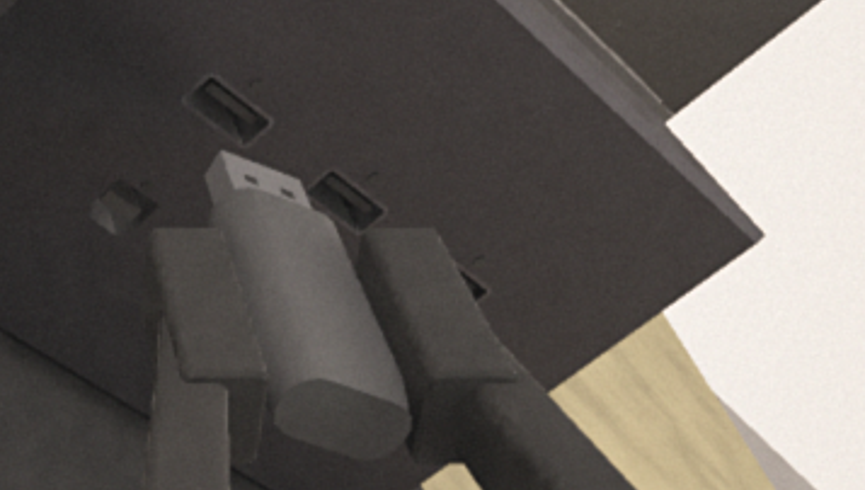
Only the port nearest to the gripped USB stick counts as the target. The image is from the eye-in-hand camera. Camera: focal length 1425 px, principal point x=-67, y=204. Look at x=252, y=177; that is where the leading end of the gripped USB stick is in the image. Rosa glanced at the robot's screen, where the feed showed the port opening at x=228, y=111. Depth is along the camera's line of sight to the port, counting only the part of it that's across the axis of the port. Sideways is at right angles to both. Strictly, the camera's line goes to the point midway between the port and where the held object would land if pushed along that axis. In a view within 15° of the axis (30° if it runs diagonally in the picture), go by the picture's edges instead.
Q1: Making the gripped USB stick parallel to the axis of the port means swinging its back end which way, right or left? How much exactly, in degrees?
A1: Right, 2°
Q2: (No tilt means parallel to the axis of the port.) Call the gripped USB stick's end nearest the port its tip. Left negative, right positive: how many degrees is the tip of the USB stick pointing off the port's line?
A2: 2°
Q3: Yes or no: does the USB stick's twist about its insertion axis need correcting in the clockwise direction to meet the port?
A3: Yes
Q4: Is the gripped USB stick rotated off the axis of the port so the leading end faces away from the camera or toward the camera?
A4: Away
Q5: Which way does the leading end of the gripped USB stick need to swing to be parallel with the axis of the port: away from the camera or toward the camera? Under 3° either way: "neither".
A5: Toward
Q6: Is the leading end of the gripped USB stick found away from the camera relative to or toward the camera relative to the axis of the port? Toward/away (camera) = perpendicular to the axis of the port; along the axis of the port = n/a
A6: Away
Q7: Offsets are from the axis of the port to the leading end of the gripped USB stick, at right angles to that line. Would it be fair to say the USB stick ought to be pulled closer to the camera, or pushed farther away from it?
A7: pulled
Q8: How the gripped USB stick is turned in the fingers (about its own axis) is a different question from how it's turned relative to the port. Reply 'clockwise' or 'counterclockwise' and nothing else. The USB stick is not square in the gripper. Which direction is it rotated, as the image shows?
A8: clockwise
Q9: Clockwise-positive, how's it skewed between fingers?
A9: +23°
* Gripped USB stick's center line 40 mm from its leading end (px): x=322, y=367
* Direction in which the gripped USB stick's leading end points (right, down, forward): [0.00, -0.52, 0.85]
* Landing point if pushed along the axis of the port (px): x=228, y=126
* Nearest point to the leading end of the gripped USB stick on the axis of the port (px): x=251, y=162
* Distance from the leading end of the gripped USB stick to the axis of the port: 3 mm
